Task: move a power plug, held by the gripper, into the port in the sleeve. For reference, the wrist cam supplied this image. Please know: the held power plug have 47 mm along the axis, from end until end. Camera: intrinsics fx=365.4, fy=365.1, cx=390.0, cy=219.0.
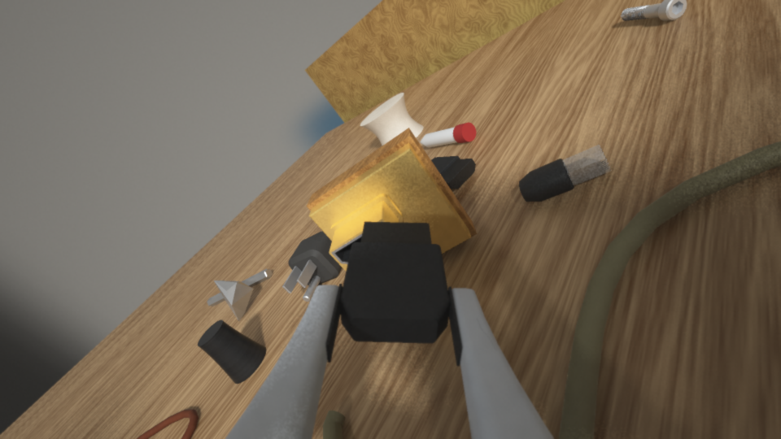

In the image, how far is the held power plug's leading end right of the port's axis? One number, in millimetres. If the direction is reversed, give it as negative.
11.9
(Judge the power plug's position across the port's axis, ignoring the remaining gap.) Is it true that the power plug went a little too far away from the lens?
No
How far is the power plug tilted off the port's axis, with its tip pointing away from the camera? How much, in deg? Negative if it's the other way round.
-1
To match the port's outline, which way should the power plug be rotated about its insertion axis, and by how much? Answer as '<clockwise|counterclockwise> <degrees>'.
counterclockwise 36
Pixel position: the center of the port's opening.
(363, 246)
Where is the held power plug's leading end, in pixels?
(396, 231)
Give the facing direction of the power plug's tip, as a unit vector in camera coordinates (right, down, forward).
[0.03, -0.48, 0.87]
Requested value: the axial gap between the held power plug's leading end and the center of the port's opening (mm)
9.8 mm
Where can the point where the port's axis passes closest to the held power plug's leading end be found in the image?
(361, 260)
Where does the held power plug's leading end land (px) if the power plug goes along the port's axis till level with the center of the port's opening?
(396, 218)
